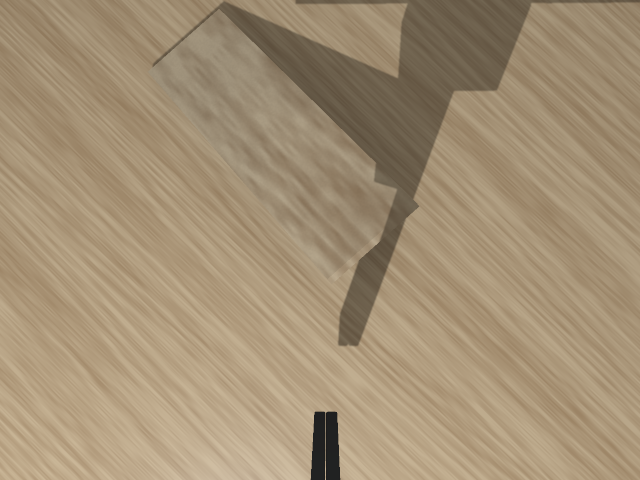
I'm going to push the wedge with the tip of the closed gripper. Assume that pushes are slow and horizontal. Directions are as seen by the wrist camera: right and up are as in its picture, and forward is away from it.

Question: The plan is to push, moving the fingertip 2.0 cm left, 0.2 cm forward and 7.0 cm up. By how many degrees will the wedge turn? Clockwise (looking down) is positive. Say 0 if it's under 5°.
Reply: 0
